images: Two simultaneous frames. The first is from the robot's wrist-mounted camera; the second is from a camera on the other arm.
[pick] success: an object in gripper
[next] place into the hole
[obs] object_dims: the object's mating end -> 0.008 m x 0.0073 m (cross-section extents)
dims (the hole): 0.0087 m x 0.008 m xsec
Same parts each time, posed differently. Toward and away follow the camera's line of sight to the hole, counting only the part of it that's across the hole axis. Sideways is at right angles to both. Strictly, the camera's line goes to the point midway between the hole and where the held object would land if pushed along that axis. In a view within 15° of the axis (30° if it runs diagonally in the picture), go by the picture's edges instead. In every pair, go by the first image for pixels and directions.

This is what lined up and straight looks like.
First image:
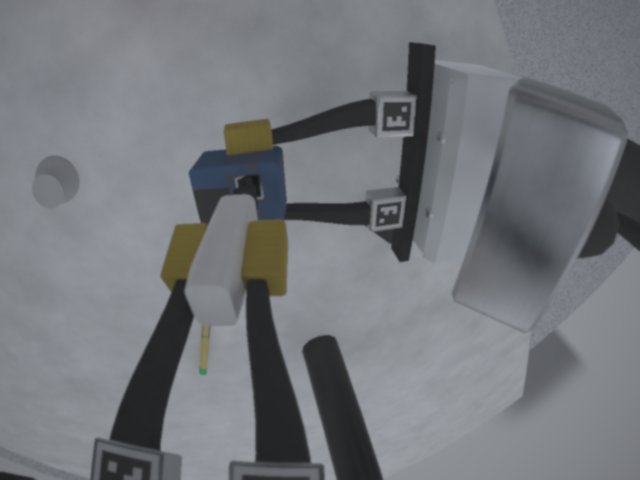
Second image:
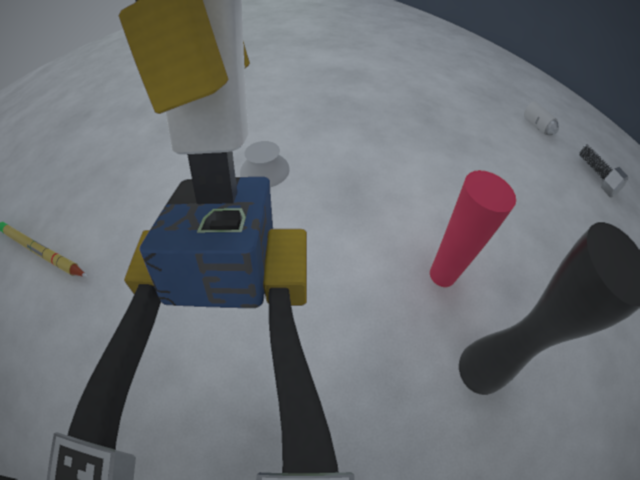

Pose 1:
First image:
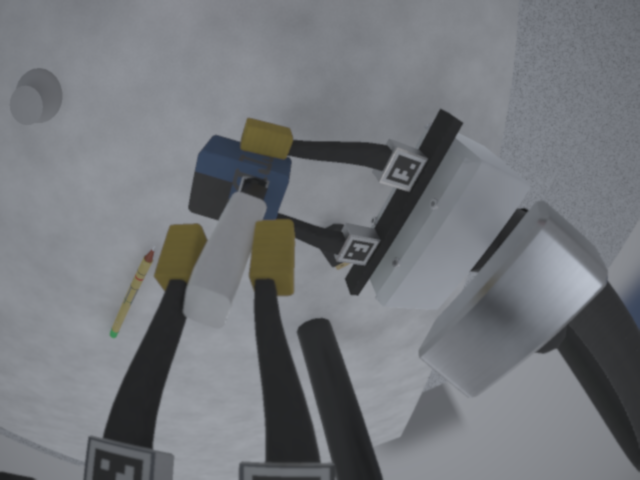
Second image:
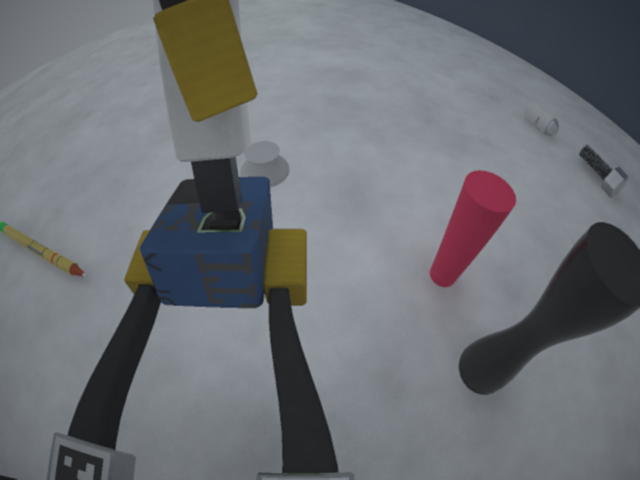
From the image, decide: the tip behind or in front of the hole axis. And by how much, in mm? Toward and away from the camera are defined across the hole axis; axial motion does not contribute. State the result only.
in front, 1 mm
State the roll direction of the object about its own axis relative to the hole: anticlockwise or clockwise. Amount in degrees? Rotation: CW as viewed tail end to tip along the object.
clockwise, 1°
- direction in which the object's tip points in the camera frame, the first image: [0.07, -0.61, 0.79]
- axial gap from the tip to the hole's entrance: 5 mm
